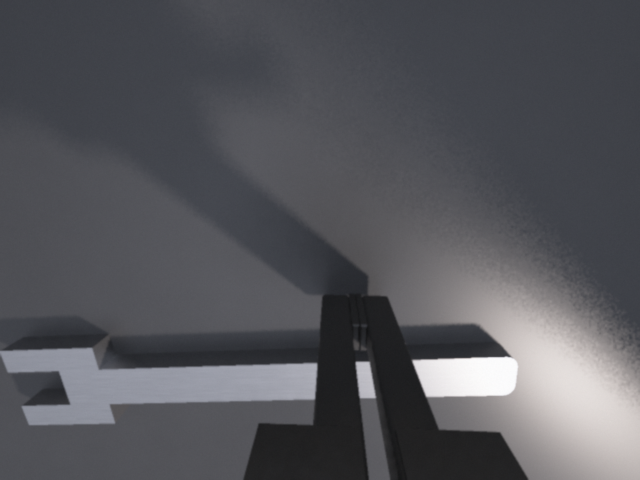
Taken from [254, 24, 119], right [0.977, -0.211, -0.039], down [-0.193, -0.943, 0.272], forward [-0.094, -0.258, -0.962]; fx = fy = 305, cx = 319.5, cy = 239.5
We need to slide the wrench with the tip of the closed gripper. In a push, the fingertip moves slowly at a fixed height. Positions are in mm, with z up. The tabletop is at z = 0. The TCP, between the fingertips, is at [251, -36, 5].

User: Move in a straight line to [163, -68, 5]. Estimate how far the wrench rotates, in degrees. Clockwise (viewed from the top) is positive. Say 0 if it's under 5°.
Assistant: 0

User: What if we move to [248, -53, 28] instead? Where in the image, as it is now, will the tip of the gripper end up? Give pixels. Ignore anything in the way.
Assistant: [358, 379]

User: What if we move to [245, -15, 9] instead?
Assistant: [329, 261]
